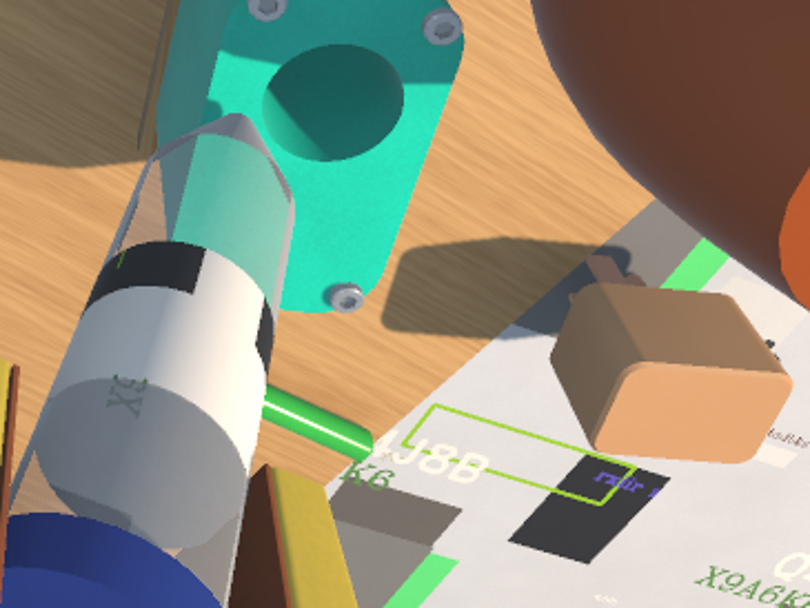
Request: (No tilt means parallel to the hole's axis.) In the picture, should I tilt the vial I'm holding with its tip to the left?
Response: Yes
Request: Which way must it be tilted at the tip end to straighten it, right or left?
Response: left
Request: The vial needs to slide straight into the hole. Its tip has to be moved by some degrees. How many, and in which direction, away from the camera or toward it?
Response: 9 degrees, toward the camera.
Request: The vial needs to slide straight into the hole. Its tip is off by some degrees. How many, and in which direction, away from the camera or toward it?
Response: 9 degrees, away from the camera.
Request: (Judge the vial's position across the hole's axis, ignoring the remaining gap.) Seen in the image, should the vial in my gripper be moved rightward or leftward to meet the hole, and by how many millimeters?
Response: Rightward, 16.5 mm
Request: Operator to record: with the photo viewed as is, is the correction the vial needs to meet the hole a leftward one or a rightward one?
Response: Rightward
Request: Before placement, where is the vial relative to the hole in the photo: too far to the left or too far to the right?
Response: It's too far to the left.
